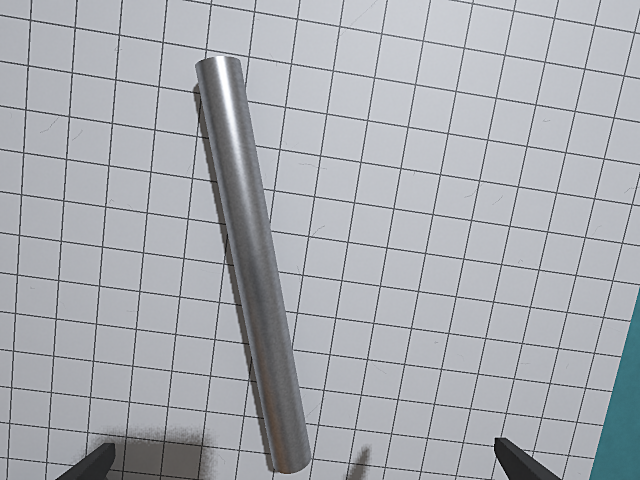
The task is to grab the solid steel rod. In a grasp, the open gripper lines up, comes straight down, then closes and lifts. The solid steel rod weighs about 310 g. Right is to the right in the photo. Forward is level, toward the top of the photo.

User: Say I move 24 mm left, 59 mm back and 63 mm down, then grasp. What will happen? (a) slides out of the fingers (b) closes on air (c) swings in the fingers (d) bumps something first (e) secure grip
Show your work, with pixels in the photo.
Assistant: Open fingertips: (138, 479) and (366, 475)
Their height above the table: 10 mm
Way in: clear.
Between the pads: nothing. They close 4 mm to the side of it.
Answer: b

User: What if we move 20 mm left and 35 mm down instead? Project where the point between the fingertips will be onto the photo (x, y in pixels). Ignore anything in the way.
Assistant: (250, 382)

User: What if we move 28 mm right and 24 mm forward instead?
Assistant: (416, 358)

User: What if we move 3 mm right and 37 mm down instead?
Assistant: (314, 378)

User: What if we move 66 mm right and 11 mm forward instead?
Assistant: (555, 402)
